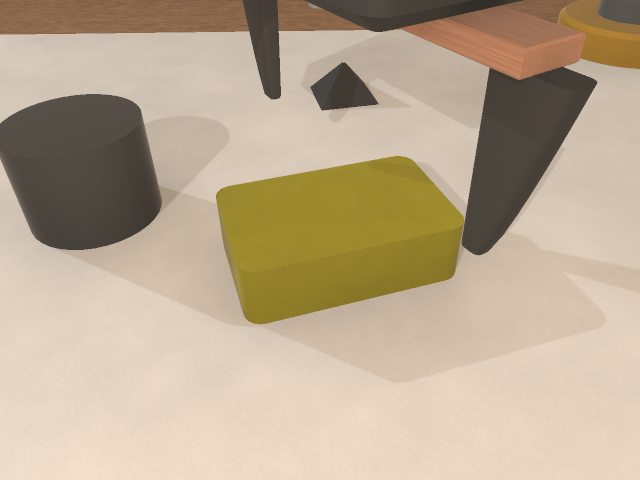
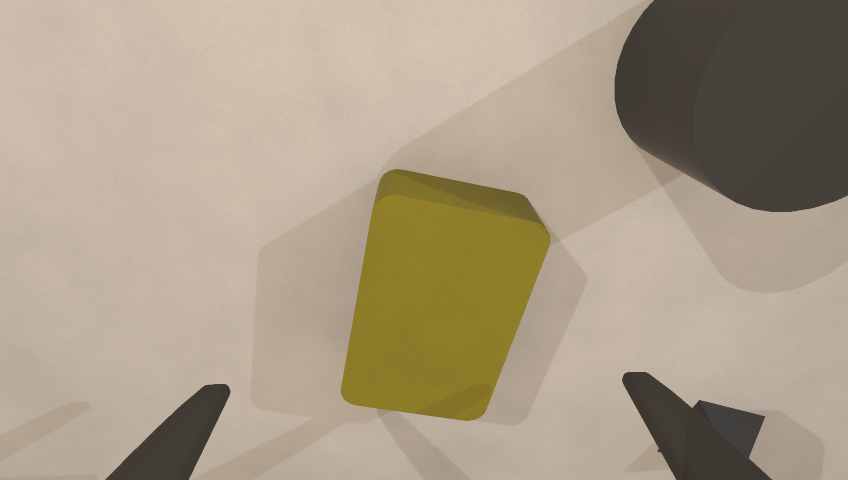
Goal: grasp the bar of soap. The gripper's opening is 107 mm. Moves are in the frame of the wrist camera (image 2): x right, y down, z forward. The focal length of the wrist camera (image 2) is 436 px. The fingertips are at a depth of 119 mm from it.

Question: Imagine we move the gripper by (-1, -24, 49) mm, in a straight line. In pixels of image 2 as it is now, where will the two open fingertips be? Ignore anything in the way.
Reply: (284, 282) and (562, 274)

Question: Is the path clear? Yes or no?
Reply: No
